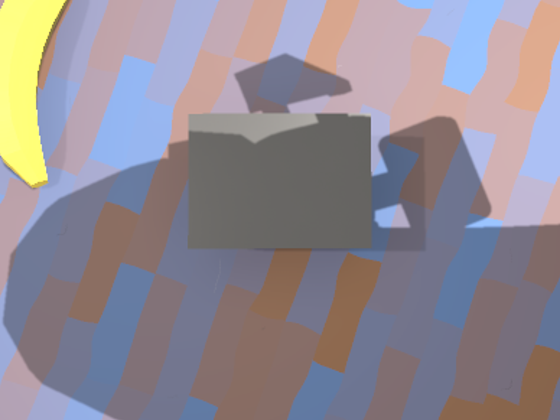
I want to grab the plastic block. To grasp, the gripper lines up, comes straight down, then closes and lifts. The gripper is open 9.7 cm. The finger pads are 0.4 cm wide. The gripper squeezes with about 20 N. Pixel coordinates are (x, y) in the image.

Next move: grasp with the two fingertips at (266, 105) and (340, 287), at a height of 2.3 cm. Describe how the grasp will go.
It's held firmly, and lifts cleanly.
